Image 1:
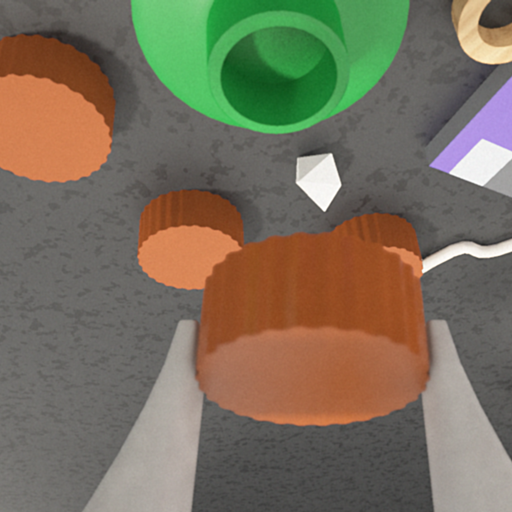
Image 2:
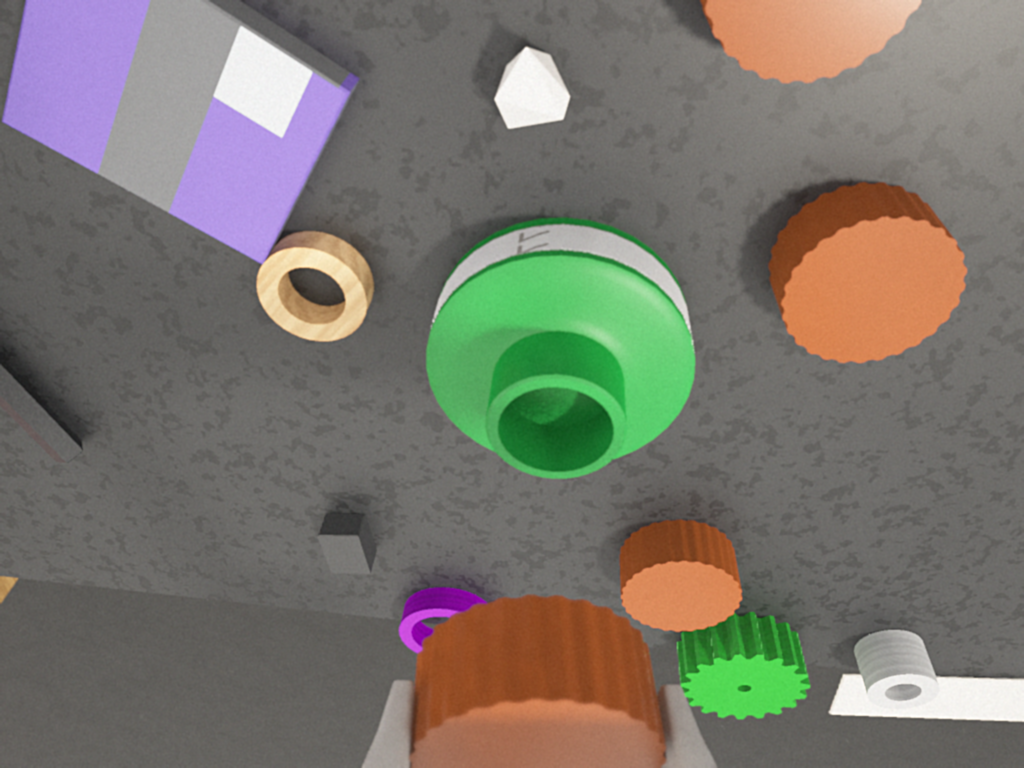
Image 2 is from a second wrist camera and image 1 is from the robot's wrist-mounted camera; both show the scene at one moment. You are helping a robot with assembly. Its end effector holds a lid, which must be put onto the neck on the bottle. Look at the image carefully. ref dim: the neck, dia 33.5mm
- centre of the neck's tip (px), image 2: (555, 431)
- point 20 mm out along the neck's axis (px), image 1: (285, 139)
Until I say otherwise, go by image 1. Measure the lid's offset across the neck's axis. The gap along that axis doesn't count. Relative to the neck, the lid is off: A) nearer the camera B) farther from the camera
B
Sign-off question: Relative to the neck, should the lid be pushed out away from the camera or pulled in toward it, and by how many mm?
In toward the camera, 1.7 mm
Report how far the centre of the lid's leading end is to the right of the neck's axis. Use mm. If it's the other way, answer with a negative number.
+1.8
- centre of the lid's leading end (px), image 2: (533, 664)
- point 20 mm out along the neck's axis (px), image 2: (552, 495)
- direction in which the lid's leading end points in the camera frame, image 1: [0.00, -0.86, 0.50]
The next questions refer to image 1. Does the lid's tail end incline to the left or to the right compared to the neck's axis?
left
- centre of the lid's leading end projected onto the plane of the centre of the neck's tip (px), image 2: (548, 425)
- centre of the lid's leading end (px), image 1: (312, 298)
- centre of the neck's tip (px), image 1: (279, 80)
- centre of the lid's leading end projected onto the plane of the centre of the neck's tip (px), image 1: (287, 85)
